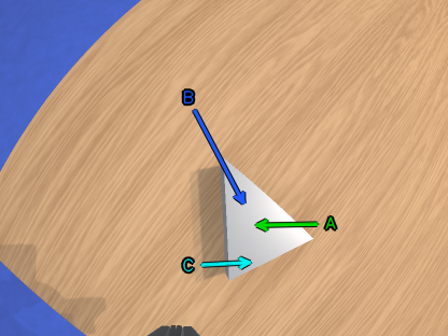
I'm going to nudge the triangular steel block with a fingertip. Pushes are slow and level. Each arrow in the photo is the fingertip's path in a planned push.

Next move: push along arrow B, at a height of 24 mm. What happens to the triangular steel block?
It slides along with almost no turn.
